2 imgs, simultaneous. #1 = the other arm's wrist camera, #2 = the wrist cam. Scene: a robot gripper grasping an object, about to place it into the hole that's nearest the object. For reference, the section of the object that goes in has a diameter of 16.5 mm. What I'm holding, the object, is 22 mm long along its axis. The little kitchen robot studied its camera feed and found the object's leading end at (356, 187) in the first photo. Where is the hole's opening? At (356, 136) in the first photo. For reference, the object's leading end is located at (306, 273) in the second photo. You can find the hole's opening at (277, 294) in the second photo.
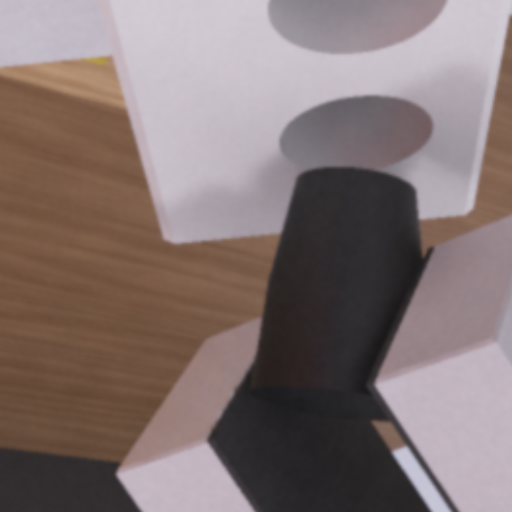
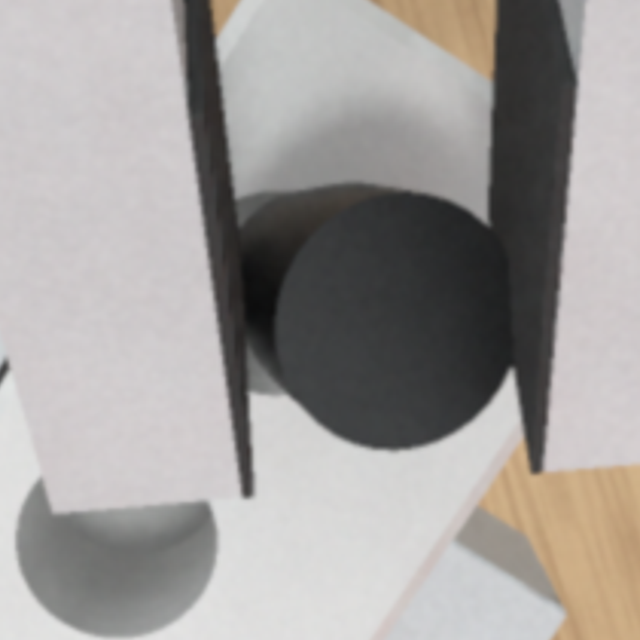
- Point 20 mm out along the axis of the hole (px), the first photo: (383, 315)
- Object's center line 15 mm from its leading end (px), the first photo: (343, 328)
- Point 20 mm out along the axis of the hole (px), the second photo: (278, 346)
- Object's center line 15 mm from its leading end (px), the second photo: (366, 304)
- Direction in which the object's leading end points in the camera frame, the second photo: [-0.29, -0.18, 0.94]
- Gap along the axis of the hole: 4.3 mm
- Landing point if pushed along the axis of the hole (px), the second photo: (305, 264)
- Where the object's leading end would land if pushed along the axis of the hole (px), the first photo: (350, 151)

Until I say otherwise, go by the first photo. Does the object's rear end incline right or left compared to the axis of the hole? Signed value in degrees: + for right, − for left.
-13

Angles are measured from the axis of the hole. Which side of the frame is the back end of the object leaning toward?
Left

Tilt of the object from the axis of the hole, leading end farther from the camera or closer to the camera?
Closer

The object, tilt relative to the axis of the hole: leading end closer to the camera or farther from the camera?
Closer

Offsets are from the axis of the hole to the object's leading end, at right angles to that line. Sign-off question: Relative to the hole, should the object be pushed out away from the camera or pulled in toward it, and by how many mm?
In toward the camera, 3.2 mm

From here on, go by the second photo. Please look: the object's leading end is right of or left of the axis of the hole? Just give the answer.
Right

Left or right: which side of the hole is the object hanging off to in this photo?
right

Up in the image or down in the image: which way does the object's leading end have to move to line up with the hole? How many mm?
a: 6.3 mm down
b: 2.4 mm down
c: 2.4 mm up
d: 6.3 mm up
b

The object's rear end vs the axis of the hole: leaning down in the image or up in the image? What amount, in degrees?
1° up
